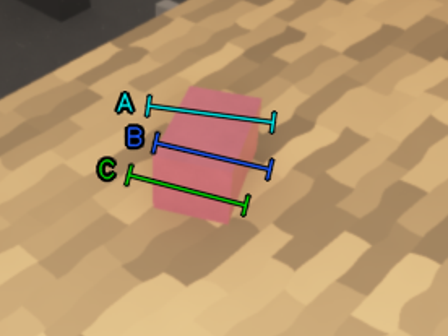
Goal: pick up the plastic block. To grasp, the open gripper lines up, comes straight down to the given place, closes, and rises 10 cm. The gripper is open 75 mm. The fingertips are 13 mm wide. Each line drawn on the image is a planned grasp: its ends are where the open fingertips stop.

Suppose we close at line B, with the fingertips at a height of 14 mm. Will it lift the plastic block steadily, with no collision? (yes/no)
yes
